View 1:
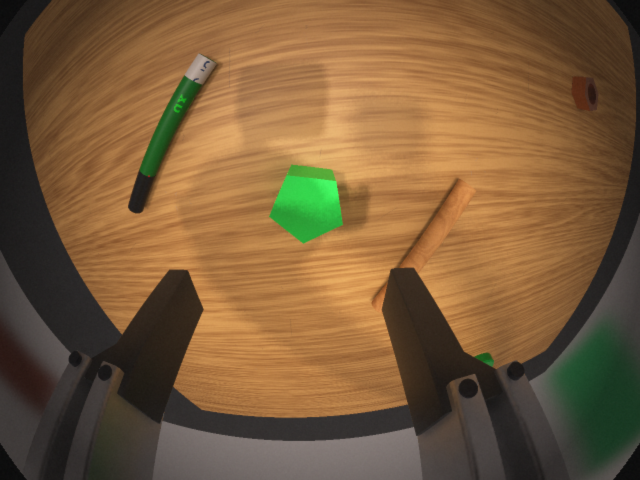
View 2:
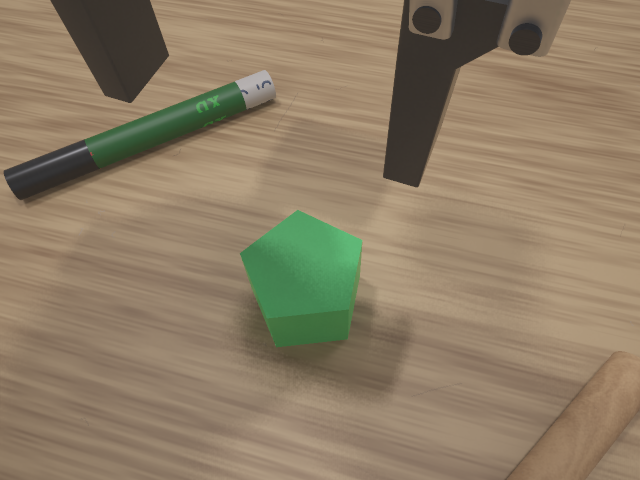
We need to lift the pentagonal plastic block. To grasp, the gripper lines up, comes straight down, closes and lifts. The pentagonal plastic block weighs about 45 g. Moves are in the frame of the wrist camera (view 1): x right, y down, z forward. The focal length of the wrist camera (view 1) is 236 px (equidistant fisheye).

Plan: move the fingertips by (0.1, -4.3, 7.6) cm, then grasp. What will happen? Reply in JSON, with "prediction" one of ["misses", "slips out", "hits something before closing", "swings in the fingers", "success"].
{"prediction": "success"}

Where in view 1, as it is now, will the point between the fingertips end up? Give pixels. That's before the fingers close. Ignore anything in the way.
(303, 203)

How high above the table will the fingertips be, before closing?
2.3 cm
